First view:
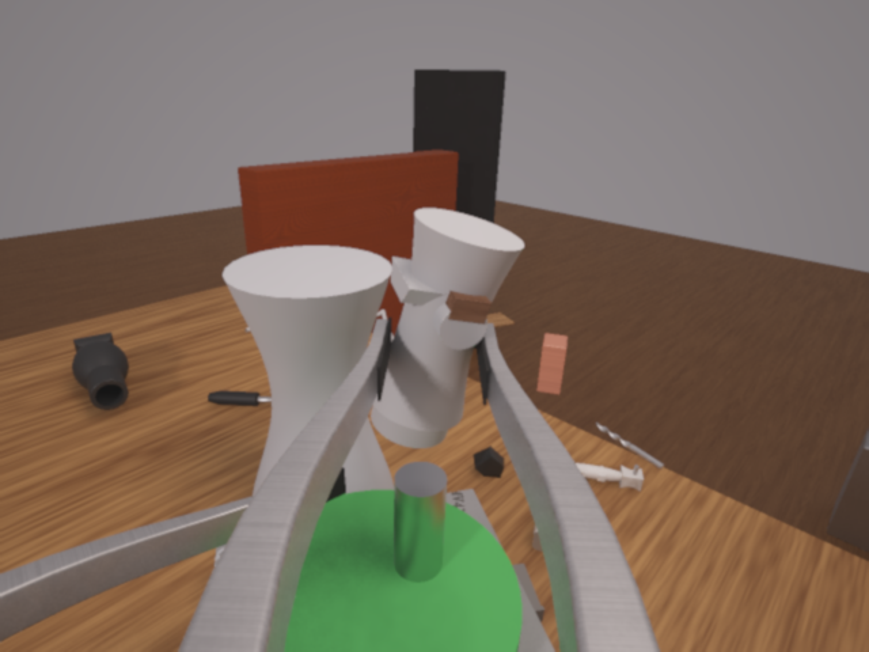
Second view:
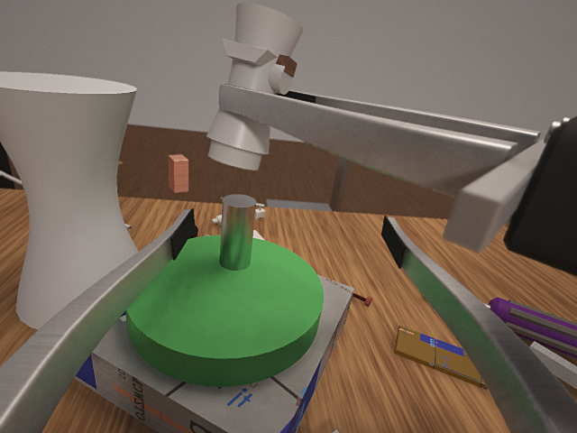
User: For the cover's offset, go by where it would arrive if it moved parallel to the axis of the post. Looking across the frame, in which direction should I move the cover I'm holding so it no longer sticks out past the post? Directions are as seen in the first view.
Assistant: To the right.
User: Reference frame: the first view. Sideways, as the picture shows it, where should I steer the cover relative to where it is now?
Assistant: Further right
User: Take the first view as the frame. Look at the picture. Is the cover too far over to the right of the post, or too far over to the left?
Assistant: left
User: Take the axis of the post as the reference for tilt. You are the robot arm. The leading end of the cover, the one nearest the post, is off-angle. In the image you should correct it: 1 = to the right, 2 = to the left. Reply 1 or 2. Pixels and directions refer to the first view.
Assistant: 1
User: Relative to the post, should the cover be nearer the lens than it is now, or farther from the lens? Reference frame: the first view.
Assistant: Nearer
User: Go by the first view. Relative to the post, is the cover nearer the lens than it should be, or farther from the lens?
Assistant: Farther
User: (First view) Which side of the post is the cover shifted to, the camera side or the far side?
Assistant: The far side, 1.8 mm.
